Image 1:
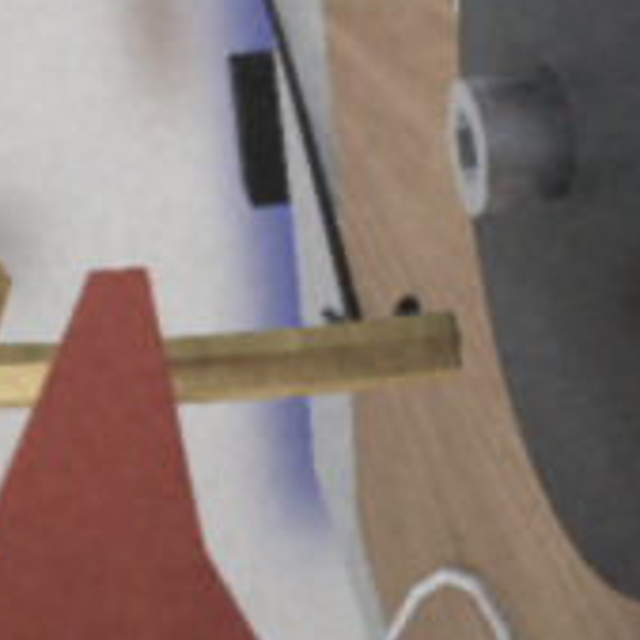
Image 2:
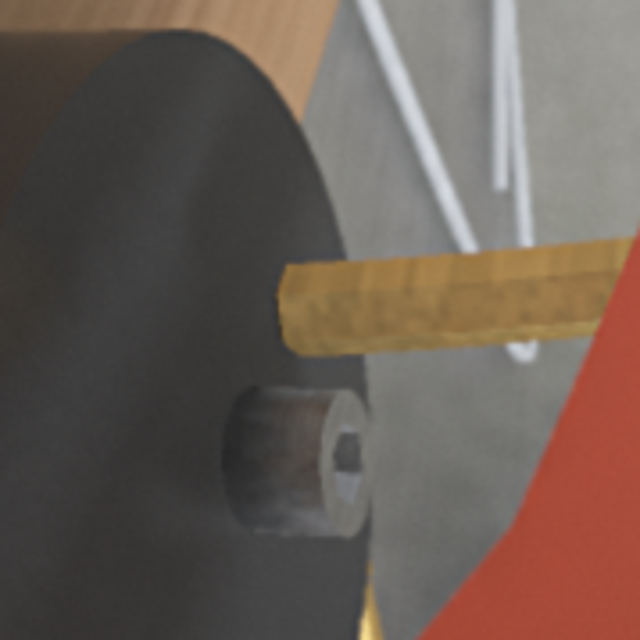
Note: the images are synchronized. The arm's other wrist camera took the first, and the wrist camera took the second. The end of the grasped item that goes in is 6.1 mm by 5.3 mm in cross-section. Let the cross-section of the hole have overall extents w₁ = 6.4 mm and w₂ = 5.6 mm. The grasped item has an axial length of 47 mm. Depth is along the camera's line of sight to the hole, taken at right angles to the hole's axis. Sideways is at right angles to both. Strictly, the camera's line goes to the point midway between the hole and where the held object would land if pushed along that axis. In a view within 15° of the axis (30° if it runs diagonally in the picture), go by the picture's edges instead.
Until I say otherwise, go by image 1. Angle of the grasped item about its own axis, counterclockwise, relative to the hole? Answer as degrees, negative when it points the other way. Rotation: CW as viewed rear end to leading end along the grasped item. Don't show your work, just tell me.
-1
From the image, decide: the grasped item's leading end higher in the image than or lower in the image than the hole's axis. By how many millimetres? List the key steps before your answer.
Leading end at (455, 344), hole at (466, 148)
Gap along the axis ≈ 1.3 mm
Pushed straight in, it lands at (470, 341)
Its miss has a component of 191.4 px down in the image
Scale that way ≈ 12.03 px/mm
Offset = 191.4 / 12.03 = 15.9 mm
=> 15.9 mm lower
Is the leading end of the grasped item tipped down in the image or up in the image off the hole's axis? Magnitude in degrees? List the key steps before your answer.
Leading end at (455, 344)
30 mm back along its center line: (106, 374)
If it were straight, that would be at (104, 393)
The difference has a component of 16.5 px up in the image
At about 11.44 px/mm, that's 16.5 / 11.44 = 1.4 mm
Its rear end leans asin(1.4 / 30) = 3° that way, so its leading end points down in the image
=> 3° down
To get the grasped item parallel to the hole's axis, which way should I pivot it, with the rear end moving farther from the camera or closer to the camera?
Closer
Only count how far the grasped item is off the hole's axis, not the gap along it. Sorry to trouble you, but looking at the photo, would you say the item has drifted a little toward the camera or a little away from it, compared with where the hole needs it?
away
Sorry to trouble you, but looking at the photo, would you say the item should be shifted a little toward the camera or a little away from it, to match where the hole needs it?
toward
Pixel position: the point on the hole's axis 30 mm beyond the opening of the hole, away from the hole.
(92, 199)
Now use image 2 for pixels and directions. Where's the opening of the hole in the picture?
(348, 463)
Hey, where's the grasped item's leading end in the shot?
(287, 311)
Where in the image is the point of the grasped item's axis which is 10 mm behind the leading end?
(441, 302)
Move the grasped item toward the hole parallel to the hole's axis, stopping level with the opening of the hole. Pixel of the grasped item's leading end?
(269, 310)
